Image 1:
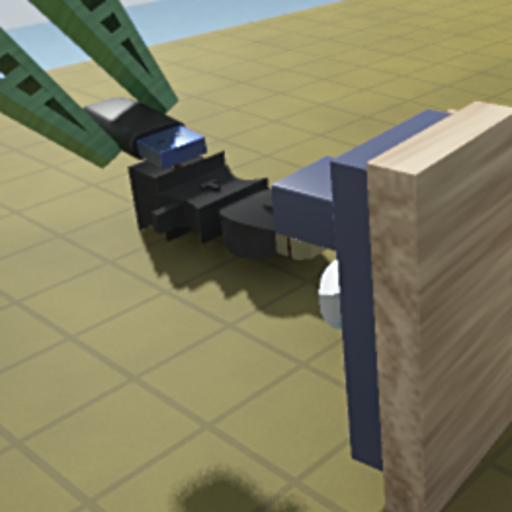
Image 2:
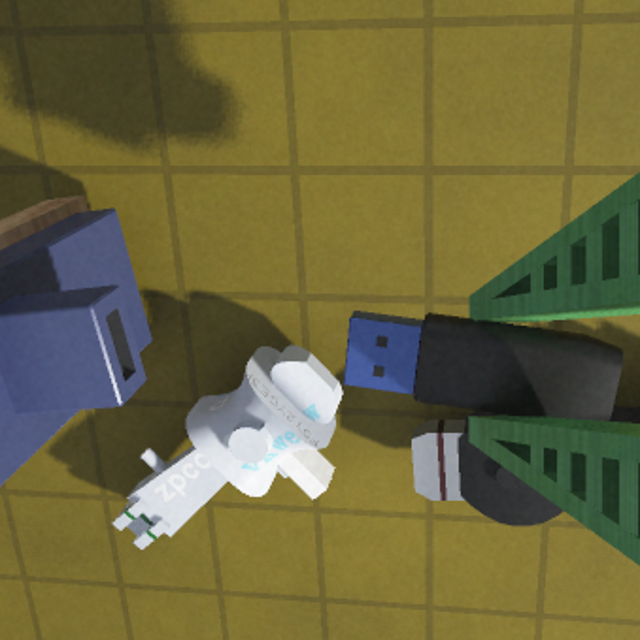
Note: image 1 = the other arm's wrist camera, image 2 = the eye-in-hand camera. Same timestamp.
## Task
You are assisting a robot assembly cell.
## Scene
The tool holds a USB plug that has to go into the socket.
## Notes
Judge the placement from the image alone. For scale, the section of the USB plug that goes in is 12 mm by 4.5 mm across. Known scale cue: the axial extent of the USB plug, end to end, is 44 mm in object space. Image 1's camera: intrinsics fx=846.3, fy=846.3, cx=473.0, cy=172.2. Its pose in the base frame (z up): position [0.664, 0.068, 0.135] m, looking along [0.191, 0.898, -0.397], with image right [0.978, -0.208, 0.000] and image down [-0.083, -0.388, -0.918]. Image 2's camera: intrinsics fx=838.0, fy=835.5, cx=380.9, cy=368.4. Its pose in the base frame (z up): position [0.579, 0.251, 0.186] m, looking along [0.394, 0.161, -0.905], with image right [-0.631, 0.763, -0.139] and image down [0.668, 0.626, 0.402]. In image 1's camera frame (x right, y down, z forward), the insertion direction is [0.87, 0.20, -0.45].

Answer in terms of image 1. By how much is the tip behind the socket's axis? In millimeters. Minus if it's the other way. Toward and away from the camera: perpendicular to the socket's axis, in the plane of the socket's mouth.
+3.9
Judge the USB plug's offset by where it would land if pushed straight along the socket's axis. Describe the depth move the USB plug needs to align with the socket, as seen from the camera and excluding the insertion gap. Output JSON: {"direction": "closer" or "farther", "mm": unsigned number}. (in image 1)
{"direction": "closer", "mm": 3.9}
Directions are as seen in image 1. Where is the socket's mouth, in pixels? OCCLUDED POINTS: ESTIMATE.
[301, 193]
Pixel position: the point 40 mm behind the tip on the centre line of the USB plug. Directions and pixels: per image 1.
[109, 115]
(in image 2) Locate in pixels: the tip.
[348, 347]
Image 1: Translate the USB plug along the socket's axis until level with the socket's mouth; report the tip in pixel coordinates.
[315, 186]
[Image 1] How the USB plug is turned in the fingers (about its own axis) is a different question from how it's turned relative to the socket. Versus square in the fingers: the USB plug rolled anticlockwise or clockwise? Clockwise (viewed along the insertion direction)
Anticlockwise
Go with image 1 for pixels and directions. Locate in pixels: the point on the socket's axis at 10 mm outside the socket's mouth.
[266, 183]
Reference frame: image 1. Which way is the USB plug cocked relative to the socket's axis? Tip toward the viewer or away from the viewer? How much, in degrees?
Toward, 12 deg
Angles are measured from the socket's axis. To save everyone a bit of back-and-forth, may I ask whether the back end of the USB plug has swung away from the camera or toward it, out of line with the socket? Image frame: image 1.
Away
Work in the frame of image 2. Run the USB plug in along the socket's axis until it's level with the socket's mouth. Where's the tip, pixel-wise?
[128, 367]
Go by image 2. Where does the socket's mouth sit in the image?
[121, 344]
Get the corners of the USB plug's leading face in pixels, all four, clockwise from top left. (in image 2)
[354, 309], [347, 375], [343, 385], [349, 317]
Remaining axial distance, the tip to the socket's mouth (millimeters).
40.0 mm
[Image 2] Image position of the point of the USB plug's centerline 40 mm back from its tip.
[589, 381]
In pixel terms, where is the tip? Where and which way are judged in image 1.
[184, 153]
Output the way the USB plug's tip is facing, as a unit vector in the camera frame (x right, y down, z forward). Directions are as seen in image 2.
[-0.99, -0.14, 0.08]
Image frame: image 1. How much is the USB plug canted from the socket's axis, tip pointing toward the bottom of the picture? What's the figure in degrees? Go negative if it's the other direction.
+7
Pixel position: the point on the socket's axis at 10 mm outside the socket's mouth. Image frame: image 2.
[174, 339]
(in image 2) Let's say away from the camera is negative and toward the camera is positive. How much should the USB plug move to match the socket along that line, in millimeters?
+1.8 mm
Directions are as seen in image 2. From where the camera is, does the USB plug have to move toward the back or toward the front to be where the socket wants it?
front
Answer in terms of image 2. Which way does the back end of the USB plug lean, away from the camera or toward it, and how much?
Away from the camera, 5 degrees.
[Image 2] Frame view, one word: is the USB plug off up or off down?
down
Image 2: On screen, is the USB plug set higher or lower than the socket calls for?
lower
